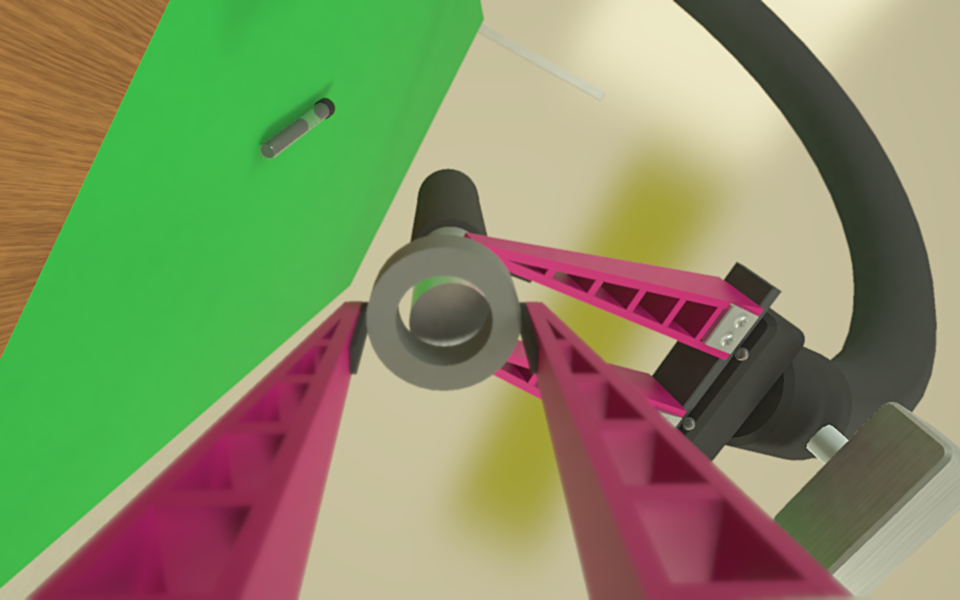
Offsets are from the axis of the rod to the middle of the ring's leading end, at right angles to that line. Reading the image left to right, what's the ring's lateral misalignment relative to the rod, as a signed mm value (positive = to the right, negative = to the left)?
-2 mm

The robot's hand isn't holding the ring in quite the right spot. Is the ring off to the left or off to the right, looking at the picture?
It's off to the left.

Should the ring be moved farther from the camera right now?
Yes

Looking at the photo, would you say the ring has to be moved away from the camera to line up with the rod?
Yes

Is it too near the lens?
Yes
